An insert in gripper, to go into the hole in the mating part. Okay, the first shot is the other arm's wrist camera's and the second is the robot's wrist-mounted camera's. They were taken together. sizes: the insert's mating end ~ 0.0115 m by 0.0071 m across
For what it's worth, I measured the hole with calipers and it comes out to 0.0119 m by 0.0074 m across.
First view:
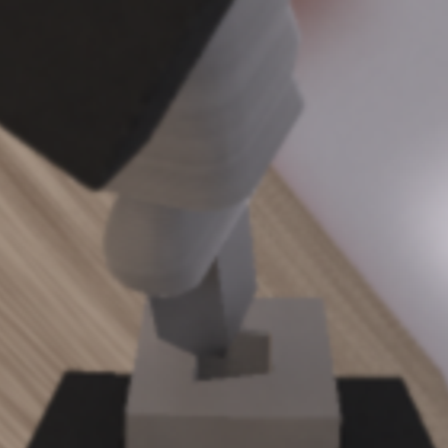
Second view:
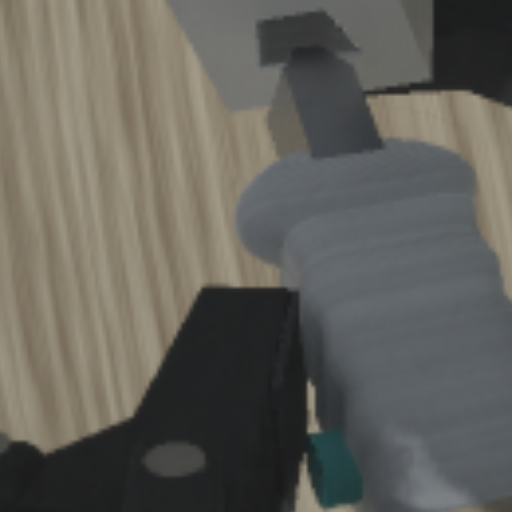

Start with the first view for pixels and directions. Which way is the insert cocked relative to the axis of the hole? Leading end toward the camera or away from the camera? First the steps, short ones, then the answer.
If it were straight, the insert would be seen about 60° from end-on
It's seen about 43° from end-on
Its tail end leans 60 - 43 = 17° toward the camera, so its leading end points away from the camera
So: away
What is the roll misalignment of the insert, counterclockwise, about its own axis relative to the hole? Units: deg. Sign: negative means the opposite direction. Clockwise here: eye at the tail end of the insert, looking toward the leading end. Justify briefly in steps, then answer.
Across its leading end, its midline runs from [204, 340] to [229, 347]
Matched to the hole, that would run from [203, 344] to [230, 343]
So it's rolled about 23° clockwise
So: -23
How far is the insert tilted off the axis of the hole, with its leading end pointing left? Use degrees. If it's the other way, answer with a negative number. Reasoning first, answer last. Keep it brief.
Leading end at [217, 343]
30 mm back along its center line: [184, 117]
If it were straight, that would be at [220, 73]
The difference has a component of 33.1 px left
At about 10.71 px/mm, that's 33.1 / 10.71 = 3.1 mm
Its tail end leans asin(3.1 / 30) = 6° that way, so its leading end points right
So: -6
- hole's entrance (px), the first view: [233, 351]
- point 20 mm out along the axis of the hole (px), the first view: [237, 178]
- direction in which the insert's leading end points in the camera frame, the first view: [0.06, 0.87, 0.48]
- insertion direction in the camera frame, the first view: [-0.03, 0.98, 0.19]
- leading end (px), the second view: [304, 55]
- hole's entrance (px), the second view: [300, 39]
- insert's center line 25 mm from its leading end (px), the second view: [366, 229]
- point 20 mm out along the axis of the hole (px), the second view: [286, 179]
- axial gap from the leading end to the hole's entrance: 0.9 mm
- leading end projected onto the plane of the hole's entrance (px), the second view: [305, 50]
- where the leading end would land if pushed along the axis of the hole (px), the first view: [217, 350]
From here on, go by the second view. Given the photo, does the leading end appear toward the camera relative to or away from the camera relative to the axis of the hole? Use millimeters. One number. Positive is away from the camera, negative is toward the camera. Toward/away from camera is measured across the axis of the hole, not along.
1.7
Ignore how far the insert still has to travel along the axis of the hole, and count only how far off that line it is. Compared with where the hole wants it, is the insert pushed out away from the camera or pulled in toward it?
Pushed out
